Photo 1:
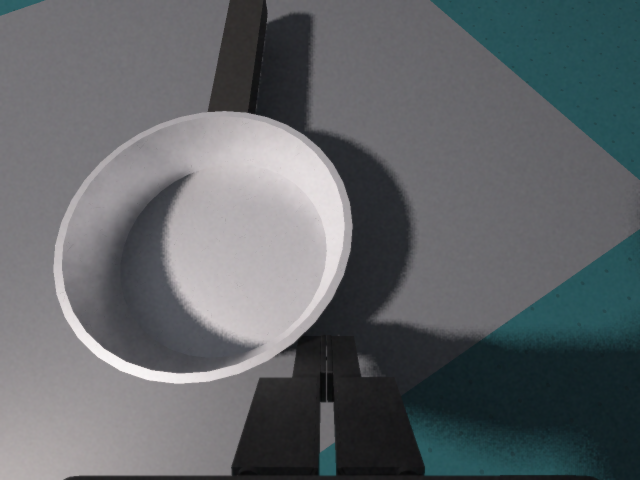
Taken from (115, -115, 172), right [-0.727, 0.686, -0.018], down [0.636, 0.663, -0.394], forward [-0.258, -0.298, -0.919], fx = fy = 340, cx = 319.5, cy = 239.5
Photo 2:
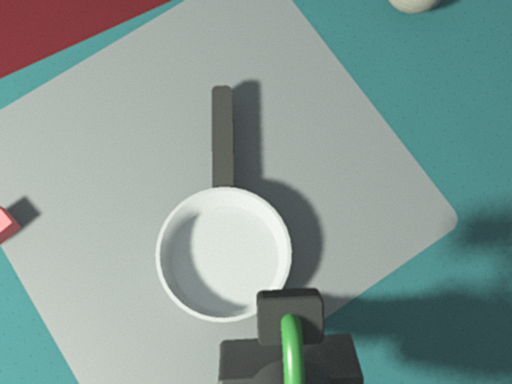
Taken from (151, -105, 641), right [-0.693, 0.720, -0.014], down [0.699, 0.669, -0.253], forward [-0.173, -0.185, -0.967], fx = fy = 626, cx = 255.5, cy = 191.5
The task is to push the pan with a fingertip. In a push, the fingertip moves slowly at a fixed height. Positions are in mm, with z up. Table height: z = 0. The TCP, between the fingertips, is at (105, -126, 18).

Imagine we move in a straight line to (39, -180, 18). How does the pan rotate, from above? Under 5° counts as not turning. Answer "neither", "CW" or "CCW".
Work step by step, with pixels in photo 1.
The push goes from (326, 348) to (344, 181).
In photo 1, it goes mostly up.
The center of mass is at (222, 226). Projected to the push's height, it's at (219, 221).
The push's line passes right of the center of mass.
Pushing up, right of the center of mass, turns it counterclockwise.
Answer: CCW
